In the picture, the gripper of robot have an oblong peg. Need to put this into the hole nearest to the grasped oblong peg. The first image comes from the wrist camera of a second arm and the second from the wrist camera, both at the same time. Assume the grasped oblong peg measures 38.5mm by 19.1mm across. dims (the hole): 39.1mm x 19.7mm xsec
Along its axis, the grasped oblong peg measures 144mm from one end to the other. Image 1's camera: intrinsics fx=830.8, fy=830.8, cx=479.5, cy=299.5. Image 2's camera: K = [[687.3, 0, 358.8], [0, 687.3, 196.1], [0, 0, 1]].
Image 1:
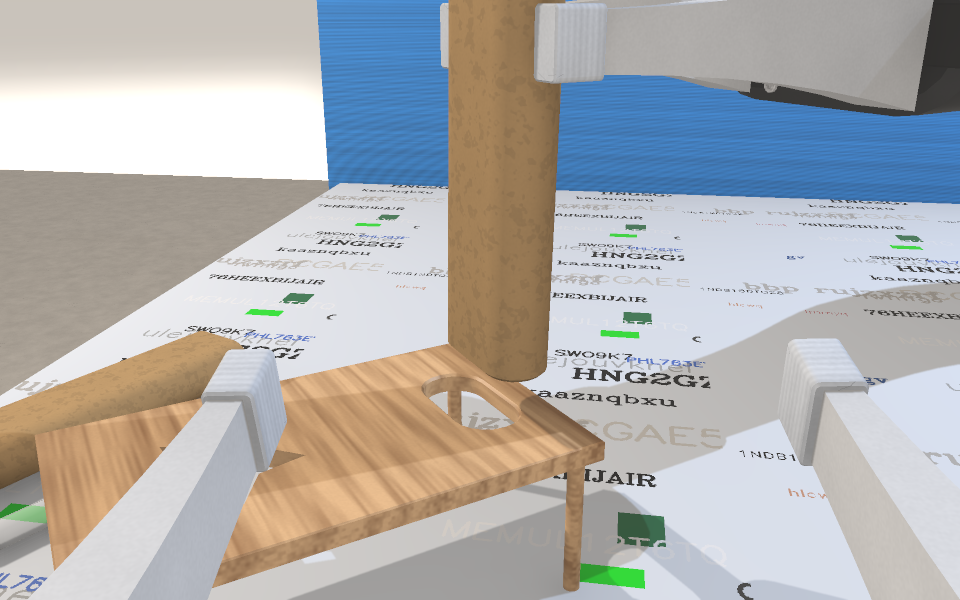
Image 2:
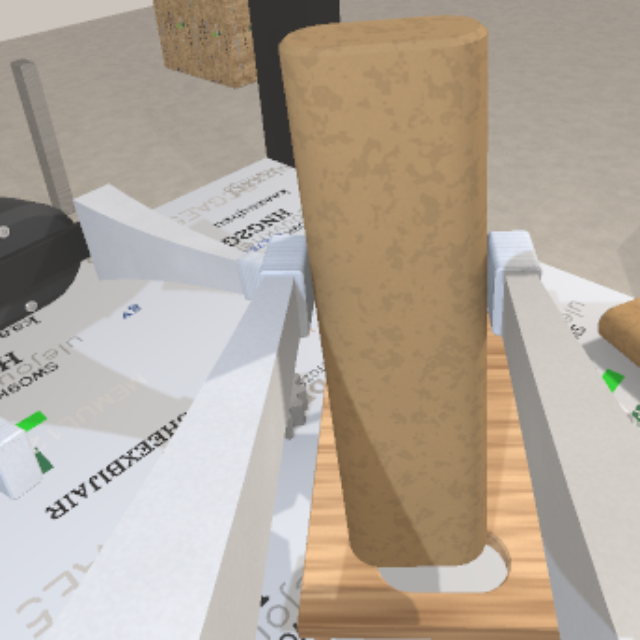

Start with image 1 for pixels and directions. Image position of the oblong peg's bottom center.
(495, 355)
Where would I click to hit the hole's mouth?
(469, 399)
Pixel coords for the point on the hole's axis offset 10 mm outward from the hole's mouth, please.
(469, 369)
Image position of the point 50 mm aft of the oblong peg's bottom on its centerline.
(499, 190)
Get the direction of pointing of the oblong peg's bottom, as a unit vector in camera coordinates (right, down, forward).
[-0.02, 0.93, 0.37]
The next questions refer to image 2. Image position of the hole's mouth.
(442, 558)
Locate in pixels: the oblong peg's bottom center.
(417, 537)
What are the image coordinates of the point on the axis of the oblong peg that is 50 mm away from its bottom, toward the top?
(408, 406)
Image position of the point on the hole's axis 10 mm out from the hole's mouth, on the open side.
(442, 536)
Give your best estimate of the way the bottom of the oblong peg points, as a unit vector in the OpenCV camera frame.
[0.09, 0.88, 0.47]
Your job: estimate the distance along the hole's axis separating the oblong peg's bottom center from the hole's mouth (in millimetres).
16 mm
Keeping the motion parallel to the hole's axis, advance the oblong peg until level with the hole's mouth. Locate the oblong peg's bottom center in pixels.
(417, 573)
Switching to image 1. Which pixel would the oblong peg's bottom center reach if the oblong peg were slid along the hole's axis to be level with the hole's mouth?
(495, 405)
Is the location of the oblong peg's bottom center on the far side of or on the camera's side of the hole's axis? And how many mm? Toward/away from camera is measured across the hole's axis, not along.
camera's side, 4 mm
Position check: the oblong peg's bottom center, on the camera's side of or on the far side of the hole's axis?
camera's side
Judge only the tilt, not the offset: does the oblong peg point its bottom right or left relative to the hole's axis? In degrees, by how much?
left, 1°
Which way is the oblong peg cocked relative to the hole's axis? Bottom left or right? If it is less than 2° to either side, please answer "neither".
neither
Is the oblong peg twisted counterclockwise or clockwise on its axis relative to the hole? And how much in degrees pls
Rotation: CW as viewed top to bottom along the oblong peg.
0°
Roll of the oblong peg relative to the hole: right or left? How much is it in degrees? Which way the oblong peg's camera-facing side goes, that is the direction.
0°
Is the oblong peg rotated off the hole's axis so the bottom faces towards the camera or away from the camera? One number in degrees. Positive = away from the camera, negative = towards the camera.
+2
